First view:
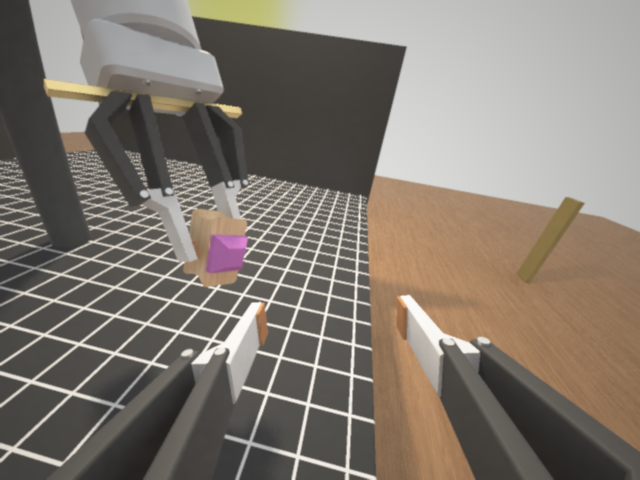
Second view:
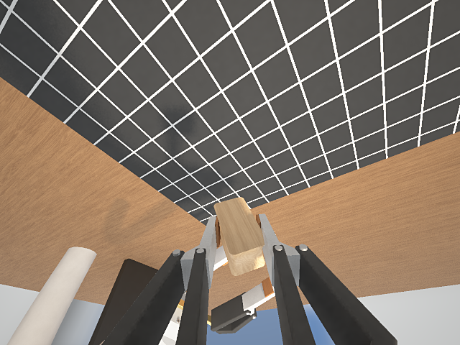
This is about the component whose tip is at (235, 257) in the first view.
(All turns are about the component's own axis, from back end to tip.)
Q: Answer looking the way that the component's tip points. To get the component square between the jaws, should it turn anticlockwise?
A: no
